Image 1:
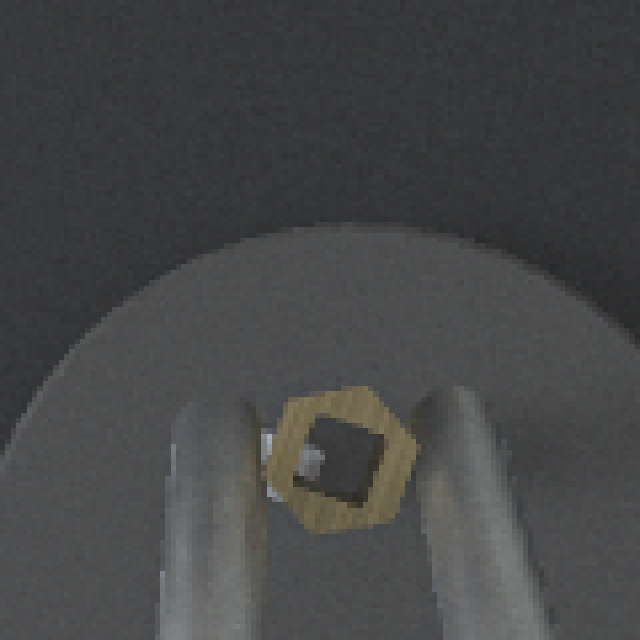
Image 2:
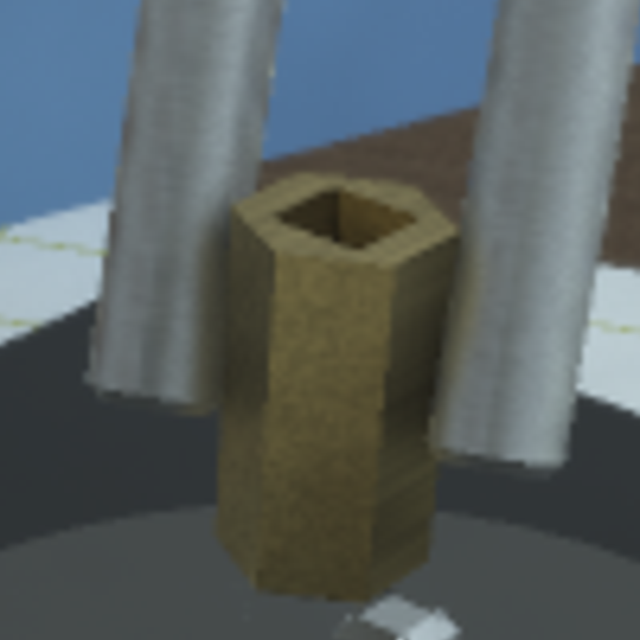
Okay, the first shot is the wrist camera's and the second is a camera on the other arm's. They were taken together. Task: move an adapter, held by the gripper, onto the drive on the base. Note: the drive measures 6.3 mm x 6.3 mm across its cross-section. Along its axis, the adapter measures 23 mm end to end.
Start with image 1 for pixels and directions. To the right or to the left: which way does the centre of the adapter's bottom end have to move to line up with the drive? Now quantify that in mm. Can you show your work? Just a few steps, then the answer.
Leading end at (335, 452), drive at (286, 471)
Gap along the axis ≈ 5.0 mm
Pushed straight on, it lands at (332, 450)
Its miss has a component of 45.7 px to the right
Scale that way ≈ 9.79 px/mm
Offset = 45.7 / 9.79 = 4.7 mm
Answer: Left, 4.7 mm
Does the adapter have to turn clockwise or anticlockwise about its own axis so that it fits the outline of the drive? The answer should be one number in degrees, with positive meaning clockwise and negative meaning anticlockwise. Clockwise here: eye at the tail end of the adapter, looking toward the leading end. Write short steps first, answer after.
Across its leading end, its midline runs from (313, 514) to (357, 390)
Matched to the drive, that would run from (311, 513) to (358, 391)
So it's rolled about 2° anticlockwise
Answer: 2
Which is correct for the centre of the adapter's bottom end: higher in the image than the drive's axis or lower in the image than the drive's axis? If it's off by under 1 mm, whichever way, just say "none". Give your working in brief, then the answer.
Leading end at (335, 452), drive at (286, 471)
Gap along the axis ≈ 5.0 mm
Pushed straight on, it lands at (332, 450)
Its miss has a component of 21.0 px toward the top of the picture
Scale that way ≈ 9.71 px/mm
Offset = 21.0 / 9.71 = 2.2 mm
Answer: Higher
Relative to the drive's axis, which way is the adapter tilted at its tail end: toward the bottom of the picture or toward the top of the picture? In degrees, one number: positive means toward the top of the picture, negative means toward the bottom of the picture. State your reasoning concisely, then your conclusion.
Leading end at (335, 452)
20 mm back along its center line: (339, 459)
If it were straight, that would be at (348, 460)
The difference has a component of 1.1 px toward the top of the picture
At about 11.16 px/mm, that's 1.1 / 11.16 = 0.1 mm
Its tail end leans asin(0.1 / 20) = 0° that way
Answer: 0
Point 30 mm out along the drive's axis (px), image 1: (297, 487)
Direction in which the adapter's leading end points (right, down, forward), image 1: [0.05, 0.01, 1.00]
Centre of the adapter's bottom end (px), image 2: (321, 553)
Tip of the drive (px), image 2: (396, 615)
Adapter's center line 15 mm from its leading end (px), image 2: (336, 344)
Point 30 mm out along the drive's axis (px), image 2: (416, 188)
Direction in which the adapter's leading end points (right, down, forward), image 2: [-0.09, 0.82, 0.56]
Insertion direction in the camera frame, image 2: [-0.05, 0.83, 0.55]
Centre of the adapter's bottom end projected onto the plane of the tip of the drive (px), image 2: (319, 618)
